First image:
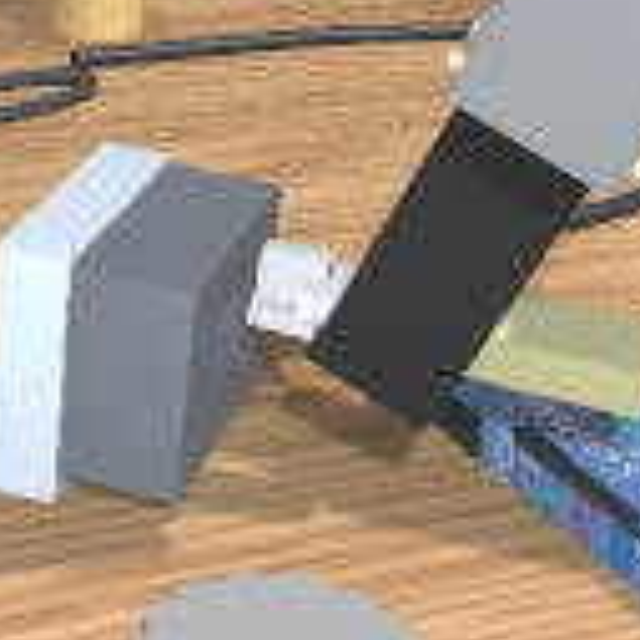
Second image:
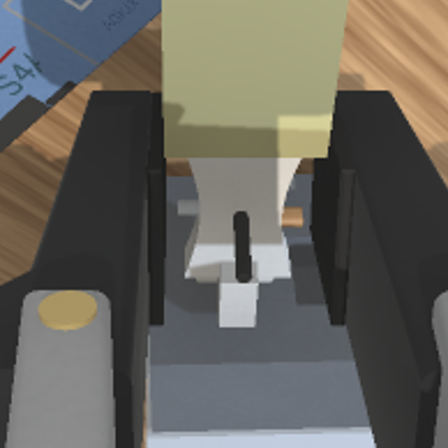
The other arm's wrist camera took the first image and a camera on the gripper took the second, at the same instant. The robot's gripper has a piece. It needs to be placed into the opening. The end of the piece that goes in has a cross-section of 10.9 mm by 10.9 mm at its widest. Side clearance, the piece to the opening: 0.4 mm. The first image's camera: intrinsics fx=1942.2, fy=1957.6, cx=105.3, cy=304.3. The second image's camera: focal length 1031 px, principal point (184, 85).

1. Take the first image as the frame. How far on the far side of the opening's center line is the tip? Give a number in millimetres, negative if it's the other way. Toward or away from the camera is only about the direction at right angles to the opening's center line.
8.0
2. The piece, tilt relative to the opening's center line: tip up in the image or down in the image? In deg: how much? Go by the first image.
up, 1°
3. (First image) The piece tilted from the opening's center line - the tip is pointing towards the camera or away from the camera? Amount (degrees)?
0°
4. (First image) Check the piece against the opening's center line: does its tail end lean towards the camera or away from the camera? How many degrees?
0°
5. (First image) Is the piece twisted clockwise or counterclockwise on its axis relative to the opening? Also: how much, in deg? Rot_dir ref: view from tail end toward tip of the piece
clockwise, 2°
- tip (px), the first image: (261, 276)
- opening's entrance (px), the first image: (228, 334)
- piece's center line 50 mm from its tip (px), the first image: (600, 357)
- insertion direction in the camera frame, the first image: [-0.93, -0.21, 0.28]
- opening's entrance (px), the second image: (312, 270)
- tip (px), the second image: (235, 295)
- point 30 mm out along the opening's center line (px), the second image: (333, 122)
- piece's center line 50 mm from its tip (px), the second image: (251, 7)
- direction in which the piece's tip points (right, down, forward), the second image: [0.00, 0.74, 0.68]
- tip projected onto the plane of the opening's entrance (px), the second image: (234, 300)
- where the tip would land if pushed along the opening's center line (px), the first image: (253, 274)
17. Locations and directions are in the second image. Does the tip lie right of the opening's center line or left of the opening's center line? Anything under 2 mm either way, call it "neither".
left
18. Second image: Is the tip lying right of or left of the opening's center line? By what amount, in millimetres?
left, 10.3 mm
